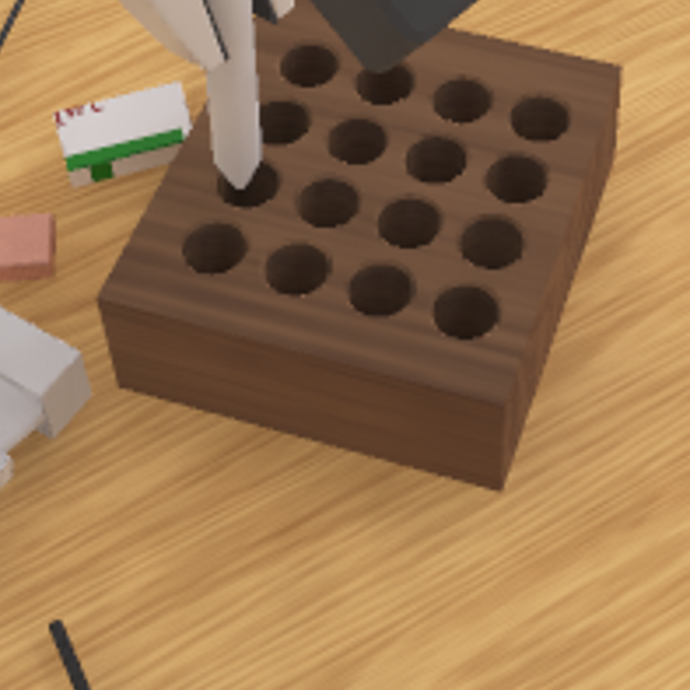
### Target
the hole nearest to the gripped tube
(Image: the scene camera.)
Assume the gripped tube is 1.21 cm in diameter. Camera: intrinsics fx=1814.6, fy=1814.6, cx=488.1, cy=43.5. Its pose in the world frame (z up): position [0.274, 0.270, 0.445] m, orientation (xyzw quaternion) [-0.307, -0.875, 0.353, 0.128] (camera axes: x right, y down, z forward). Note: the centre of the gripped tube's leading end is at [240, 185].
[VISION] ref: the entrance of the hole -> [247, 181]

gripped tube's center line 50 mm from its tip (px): [228, 42]
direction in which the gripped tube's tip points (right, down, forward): [-0.04, 0.72, 0.69]
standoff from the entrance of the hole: 0.2 mm
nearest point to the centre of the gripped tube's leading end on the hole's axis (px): [247, 180]
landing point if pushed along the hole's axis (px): [240, 185]
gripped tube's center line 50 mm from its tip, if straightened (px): [220, 48]
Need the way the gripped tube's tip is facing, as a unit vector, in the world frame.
[0.05, 0.01, -1.00]
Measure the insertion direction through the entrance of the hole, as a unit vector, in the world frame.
[0.00, 0.00, -1.00]
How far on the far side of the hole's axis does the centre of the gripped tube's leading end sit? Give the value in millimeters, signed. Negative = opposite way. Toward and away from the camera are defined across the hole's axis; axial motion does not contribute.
-1.1
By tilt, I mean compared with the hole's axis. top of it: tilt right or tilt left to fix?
left
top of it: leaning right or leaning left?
right
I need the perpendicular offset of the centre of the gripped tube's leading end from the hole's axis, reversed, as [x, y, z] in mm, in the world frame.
[-2.3, 0.0, 0.0]
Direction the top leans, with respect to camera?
Away from the camera.
